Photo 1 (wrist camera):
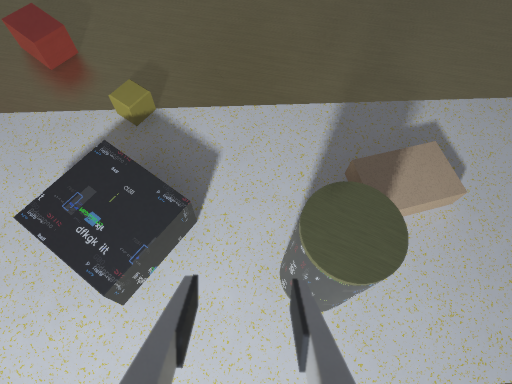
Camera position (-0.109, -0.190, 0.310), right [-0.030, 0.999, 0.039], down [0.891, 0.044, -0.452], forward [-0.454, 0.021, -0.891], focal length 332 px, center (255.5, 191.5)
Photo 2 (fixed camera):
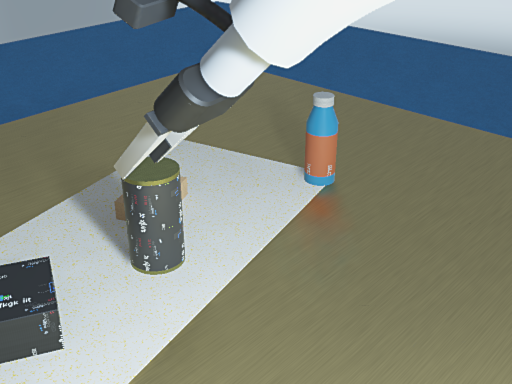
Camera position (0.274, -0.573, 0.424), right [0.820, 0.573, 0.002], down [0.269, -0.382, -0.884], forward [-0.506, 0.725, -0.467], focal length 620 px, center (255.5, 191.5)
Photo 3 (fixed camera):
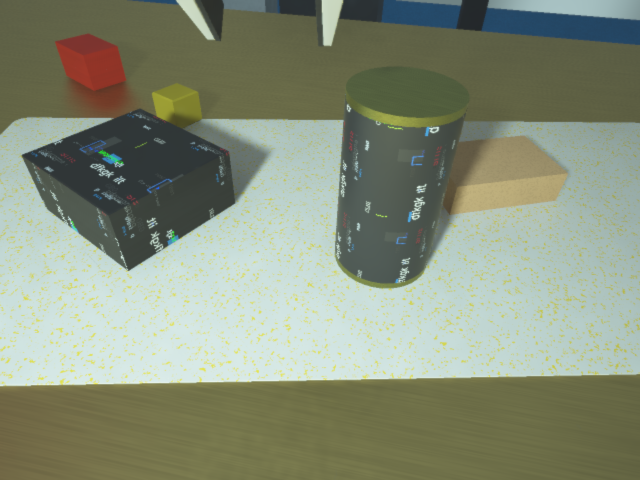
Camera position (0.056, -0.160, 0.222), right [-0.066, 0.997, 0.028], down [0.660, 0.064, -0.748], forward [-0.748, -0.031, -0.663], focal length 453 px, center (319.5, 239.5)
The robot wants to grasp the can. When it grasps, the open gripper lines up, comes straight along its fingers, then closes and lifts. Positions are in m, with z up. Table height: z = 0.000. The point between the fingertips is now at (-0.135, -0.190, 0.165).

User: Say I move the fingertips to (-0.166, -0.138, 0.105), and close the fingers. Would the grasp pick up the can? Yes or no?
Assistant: No
